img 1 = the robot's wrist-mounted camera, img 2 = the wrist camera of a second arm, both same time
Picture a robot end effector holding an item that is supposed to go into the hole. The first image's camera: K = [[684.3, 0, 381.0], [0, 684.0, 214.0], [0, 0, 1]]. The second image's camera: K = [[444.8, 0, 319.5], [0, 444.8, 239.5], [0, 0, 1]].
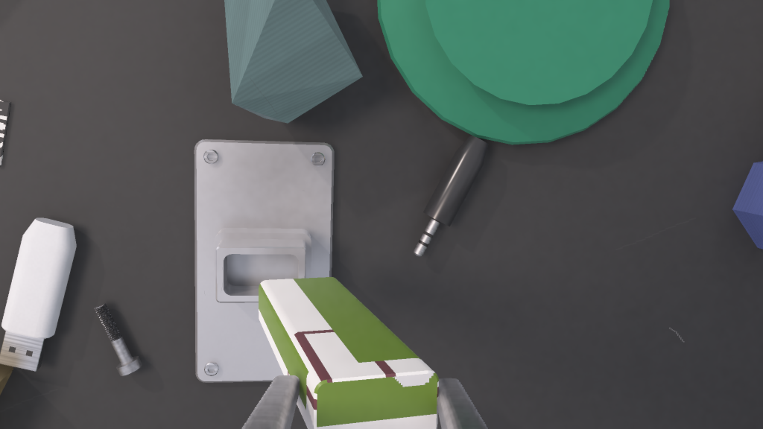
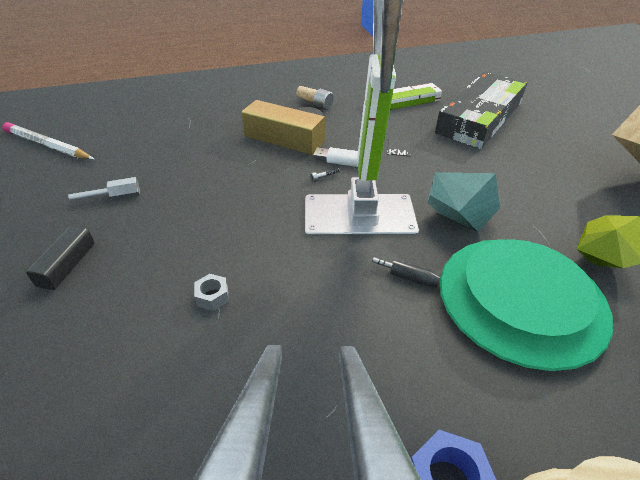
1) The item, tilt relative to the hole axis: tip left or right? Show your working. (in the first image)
Tip at (298, 300)
50 mm back along its center line: (342, 360)
If it were straight, that would be at (301, 366)
The difference has a component of 41.0 px right
At about 5.0 px/mm, that's 41.0 / 5.0 = 8.2 mm
Its rear end leans asin(8.2 / 50) = 9° that way, so its tip points left
=> Left
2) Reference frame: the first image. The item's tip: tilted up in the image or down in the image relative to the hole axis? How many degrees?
Down, 1°
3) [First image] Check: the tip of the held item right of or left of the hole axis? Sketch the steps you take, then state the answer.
Tip at (298, 300), hole at (261, 275)
Gap along the axis ≈ 24.2 mm
Pushed straight in, it lands at (298, 279)
Its miss has a component of 36.8 px right
Scale that way ≈ 3.32 px/mm
Offset = 36.8 / 3.32 = 11.1 mm
=> Right
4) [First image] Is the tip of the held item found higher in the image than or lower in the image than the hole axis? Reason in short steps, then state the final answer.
Tip at (298, 300), hole at (261, 275)
Gap along the axis ≈ 24.2 mm
Pushed straight in, it lands at (298, 279)
Its miss has a component of 5.2 px down in the image
Scale that way ≈ 3.2 px/mm
Offset = 5.2 / 3.2 = 1.6 mm
=> Lower
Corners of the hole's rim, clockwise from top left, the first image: (223, 254), (298, 254), (298, 295), (223, 295)
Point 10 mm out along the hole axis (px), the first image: (259, 282)
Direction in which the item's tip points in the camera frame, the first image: [-0.29, -0.13, 0.95]
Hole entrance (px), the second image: (364, 188)
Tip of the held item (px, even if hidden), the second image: (367, 169)
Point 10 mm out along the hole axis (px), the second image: (365, 176)
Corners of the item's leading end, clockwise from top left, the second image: (357, 158), (374, 158), (377, 180), (359, 180)
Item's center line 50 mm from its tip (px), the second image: (376, 105)
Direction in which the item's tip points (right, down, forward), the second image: [-0.02, 0.60, 0.80]
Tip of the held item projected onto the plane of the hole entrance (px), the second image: (364, 197)
